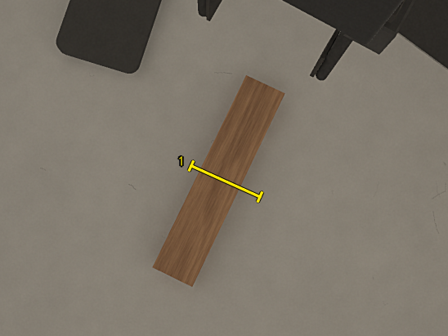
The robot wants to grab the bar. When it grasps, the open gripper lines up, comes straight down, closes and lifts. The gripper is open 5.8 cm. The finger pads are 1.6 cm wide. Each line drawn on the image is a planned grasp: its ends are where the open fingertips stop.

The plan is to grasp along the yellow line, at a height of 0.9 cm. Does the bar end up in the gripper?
Yes
